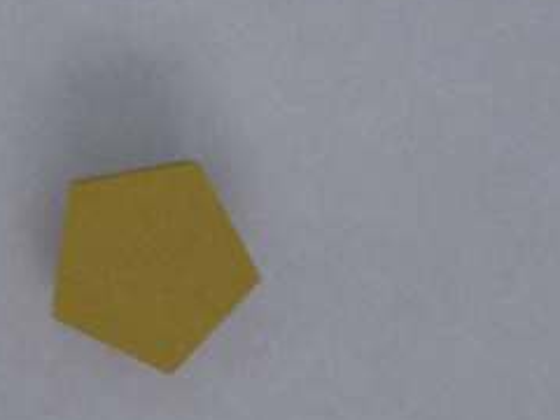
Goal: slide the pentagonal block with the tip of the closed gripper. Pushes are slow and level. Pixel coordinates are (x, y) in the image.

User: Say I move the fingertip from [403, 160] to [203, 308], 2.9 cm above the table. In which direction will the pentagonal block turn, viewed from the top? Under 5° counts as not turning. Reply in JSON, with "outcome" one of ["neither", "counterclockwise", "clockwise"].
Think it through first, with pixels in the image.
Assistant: In the image, it goes mostly left.
The center of mass is at [146, 256]. Projected to the push's height, it's at [149, 261].
The push's line passes below the center of mass.
Pushing left, below the center of mass, turns it clockwise.
Answer: {"outcome": "clockwise"}
